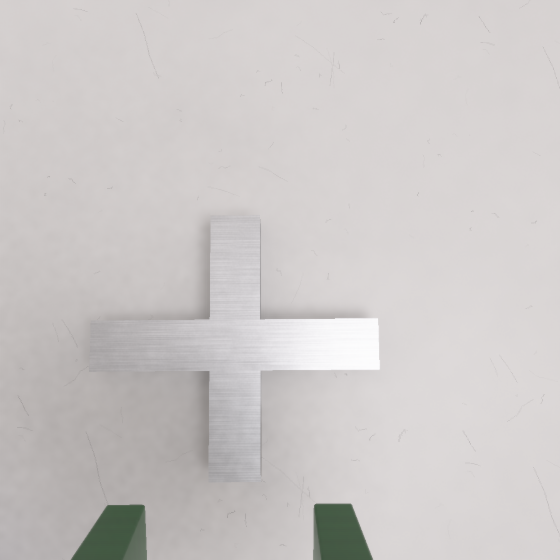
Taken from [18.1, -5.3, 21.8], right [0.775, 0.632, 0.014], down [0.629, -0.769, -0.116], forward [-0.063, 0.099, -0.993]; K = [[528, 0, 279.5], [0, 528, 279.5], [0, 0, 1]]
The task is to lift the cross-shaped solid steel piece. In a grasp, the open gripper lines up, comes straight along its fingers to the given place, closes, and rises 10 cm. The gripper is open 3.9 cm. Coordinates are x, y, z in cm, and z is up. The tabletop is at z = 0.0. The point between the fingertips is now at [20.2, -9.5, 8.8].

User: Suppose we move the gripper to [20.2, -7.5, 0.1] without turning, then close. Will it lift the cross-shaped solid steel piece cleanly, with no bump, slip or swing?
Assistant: No.
